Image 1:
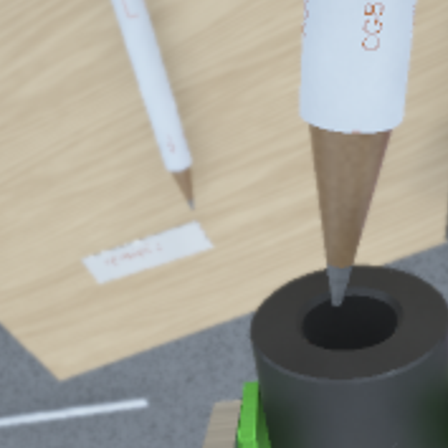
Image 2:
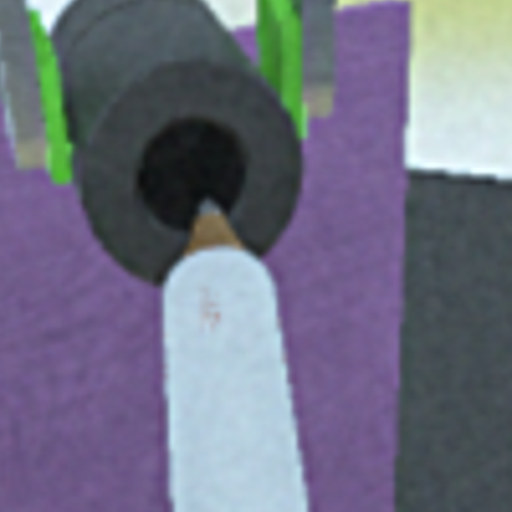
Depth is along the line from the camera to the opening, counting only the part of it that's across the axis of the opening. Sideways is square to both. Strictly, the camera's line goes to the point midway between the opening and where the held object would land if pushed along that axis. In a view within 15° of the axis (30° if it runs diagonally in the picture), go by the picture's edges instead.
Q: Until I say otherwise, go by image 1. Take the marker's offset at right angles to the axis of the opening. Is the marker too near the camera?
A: No
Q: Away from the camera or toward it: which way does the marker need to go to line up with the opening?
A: toward
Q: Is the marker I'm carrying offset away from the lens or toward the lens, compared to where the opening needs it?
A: It's offset away from the lens.
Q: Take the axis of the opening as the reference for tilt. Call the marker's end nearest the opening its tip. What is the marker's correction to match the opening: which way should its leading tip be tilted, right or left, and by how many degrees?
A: Right, 9 degrees
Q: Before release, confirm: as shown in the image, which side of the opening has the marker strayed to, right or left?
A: Left
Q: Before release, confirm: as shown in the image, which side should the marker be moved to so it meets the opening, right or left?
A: Right
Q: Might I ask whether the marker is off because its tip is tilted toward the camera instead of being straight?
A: Yes
